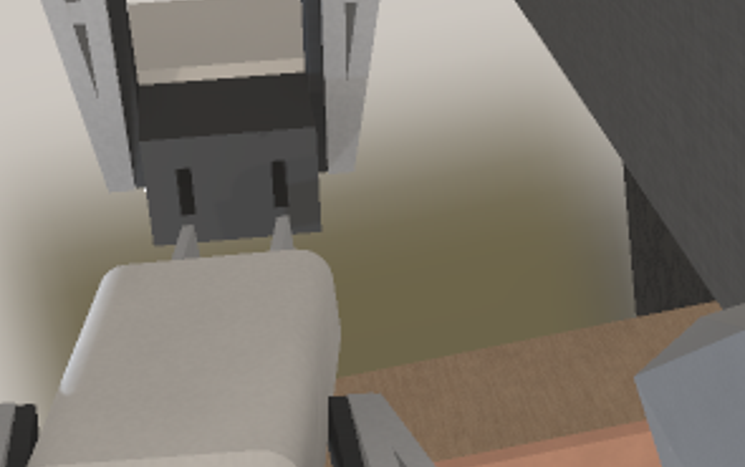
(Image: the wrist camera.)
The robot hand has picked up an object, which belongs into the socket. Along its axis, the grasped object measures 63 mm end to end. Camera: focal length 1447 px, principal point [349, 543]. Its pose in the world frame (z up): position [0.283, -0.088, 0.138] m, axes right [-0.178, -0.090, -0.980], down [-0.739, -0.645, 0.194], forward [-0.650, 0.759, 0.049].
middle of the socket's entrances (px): [233, 188]
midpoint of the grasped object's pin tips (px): [239, 241]
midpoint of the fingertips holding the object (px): [184, 422]
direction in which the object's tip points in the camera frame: [0.06, -0.62, 0.78]
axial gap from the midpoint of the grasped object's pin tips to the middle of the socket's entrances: 0.0070 m
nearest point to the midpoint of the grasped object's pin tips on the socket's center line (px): [235, 212]
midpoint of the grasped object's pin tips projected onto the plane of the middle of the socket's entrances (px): [237, 216]

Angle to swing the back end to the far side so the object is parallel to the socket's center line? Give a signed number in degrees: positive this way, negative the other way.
+2

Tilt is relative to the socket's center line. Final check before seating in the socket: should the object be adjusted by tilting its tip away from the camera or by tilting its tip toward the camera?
It should be adjusted by tilting its tip 2° toward the camera.

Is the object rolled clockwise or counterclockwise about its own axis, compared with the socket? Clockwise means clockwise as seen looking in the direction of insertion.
counterclockwise

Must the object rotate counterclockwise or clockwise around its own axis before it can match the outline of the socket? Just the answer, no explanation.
clockwise

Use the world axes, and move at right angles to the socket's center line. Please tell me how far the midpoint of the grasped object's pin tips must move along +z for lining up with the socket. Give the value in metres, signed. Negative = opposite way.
-0.0004

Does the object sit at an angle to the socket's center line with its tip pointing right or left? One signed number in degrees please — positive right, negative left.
+10

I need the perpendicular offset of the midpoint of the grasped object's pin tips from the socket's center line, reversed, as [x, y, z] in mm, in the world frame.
[4.2, 0.0, -0.4]

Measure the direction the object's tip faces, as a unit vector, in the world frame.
[-0.06, 0.99, -0.14]

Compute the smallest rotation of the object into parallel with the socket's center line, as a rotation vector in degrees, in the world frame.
[9, 0, -3]

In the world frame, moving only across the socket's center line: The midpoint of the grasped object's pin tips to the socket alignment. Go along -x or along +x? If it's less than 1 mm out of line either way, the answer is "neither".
+x

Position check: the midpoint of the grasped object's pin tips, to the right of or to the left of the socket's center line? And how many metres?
right, 0.0001 m

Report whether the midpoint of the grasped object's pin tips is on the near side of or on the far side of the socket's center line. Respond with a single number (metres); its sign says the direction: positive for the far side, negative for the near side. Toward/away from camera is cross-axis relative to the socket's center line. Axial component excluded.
+0.0042

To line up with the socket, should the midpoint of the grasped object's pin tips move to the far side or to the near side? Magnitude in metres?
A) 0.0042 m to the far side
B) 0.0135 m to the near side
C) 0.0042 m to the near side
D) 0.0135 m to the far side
C

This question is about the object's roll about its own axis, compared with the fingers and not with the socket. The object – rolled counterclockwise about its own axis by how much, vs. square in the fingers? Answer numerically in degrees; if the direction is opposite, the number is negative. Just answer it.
+10

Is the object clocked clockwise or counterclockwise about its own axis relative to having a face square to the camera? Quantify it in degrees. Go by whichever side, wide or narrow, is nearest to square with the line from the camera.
counterclockwise, 23°
